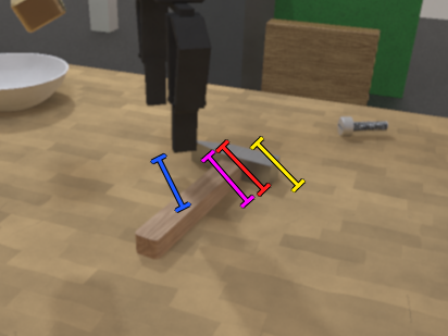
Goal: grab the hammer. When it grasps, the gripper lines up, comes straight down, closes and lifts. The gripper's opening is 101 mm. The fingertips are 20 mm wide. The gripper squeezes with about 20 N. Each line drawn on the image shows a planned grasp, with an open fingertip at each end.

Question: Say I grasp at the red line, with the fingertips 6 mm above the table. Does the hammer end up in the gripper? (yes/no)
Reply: yes
